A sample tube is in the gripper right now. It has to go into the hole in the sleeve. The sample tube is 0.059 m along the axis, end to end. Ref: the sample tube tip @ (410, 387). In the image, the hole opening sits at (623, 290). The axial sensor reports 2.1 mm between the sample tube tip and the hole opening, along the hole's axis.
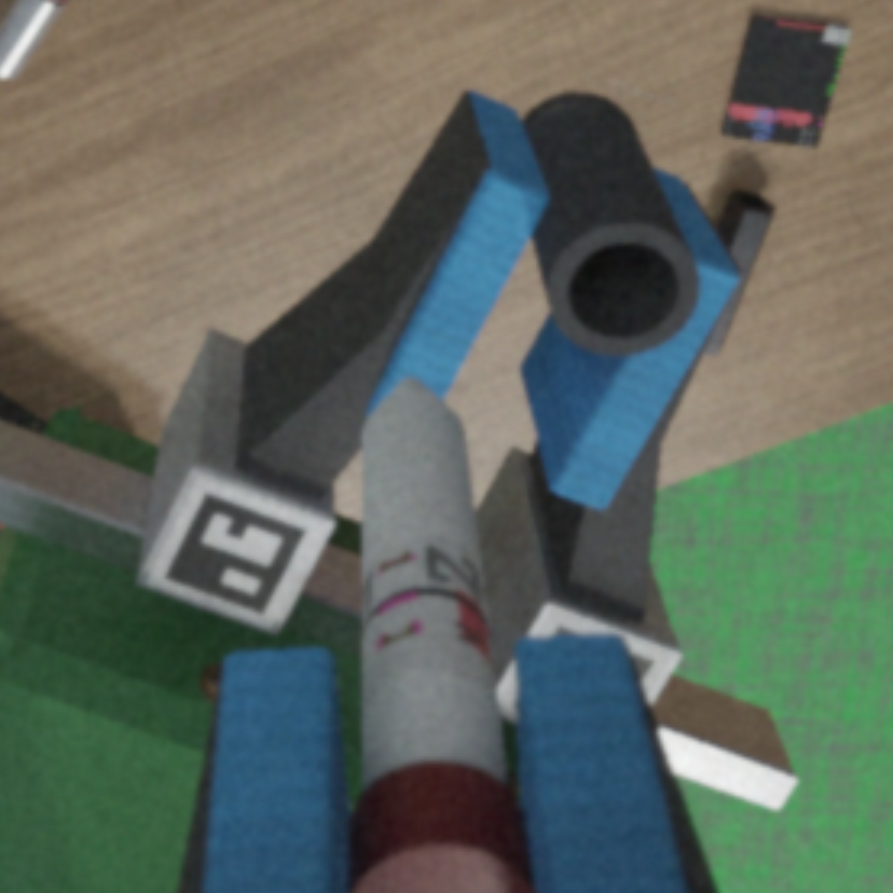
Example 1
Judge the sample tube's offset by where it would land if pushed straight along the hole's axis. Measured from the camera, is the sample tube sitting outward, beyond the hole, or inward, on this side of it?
Outward
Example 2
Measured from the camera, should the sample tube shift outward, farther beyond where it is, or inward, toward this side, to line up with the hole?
Inward
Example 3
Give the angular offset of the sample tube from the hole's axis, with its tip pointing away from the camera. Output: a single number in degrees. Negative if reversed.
+3
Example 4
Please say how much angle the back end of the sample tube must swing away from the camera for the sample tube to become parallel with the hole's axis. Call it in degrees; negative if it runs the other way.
+3
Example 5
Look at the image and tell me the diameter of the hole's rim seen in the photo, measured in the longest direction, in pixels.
111 px
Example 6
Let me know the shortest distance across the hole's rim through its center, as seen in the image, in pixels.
94 px
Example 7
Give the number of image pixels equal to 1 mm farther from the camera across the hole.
8.7
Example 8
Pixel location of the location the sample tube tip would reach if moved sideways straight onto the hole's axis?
(627, 302)
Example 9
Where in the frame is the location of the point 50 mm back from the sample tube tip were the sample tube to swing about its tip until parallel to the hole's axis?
(445, 829)
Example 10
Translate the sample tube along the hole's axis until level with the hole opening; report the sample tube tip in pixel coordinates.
(409, 375)
